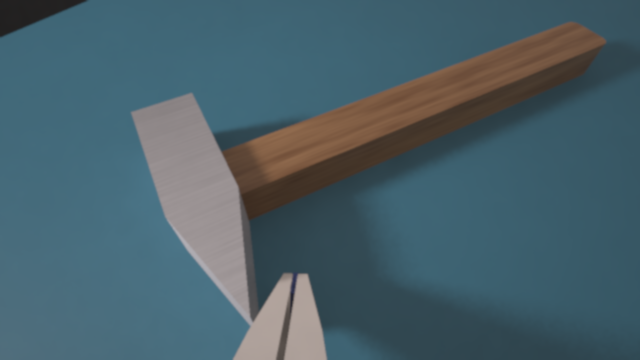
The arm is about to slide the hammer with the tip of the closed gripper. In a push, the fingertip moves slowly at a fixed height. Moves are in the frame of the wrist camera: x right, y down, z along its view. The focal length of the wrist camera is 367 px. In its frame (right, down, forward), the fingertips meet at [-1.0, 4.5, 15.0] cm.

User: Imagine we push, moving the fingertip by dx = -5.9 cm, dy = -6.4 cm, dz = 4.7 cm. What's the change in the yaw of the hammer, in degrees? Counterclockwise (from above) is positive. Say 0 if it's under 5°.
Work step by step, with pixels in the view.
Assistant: The push goes from [295, 290] to [192, 145].
In the view, it goes mostly up.
The center of mass is at [232, 176].
The push's line passes left of the center of mass.
Pushing up, left of the center of mass, turns it clockwise.
Answer: -21
